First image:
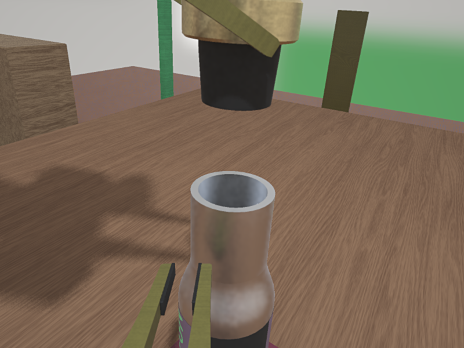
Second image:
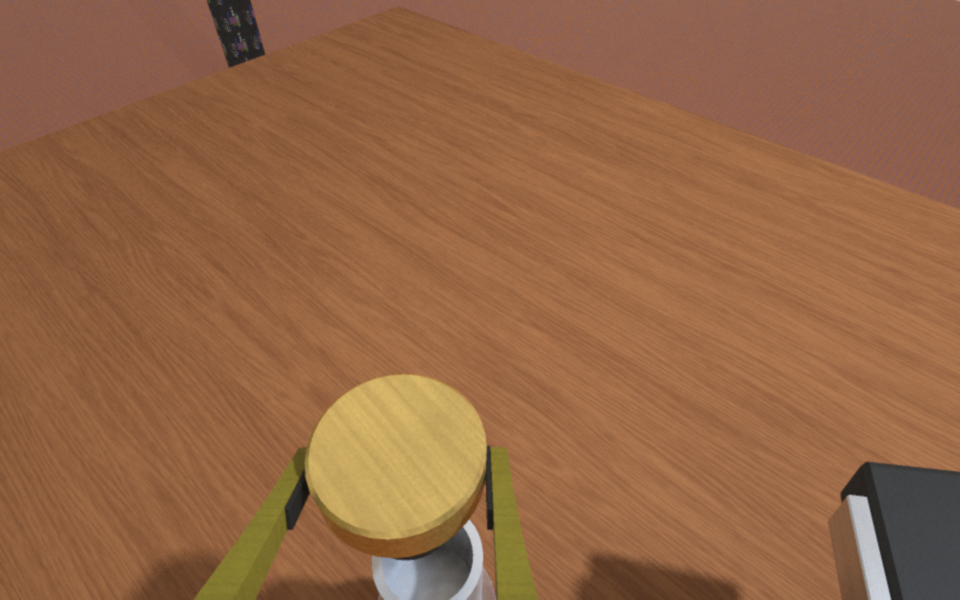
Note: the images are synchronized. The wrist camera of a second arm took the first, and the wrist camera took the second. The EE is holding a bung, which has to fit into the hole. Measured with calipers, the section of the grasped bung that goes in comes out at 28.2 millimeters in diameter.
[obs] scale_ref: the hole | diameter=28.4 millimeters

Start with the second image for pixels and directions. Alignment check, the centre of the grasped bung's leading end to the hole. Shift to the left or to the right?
Right
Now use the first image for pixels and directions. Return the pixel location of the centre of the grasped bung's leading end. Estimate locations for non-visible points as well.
(236,101)
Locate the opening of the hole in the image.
(232,189)
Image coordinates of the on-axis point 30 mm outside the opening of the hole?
(237,118)
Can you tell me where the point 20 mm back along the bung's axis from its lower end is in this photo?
(239,43)
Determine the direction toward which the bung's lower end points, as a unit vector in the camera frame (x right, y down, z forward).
[-0.05, 0.90, 0.44]
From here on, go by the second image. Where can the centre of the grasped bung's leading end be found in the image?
(409,509)
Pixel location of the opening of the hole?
(427,556)
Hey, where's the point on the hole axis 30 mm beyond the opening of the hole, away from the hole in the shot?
(420,517)
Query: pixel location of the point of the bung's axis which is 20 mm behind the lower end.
(402,475)
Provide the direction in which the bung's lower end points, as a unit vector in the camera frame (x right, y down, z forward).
[0.00, 0.68, 0.73]
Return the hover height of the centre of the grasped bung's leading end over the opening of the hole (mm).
35.8
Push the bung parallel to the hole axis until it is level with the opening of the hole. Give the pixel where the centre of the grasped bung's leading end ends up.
(419,556)
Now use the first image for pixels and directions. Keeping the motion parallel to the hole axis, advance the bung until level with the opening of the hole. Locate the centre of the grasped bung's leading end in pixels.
(231,186)
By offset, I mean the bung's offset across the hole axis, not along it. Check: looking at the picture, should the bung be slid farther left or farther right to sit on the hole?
Farther right
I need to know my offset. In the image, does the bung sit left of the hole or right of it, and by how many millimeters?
Left of it, 0.7 mm
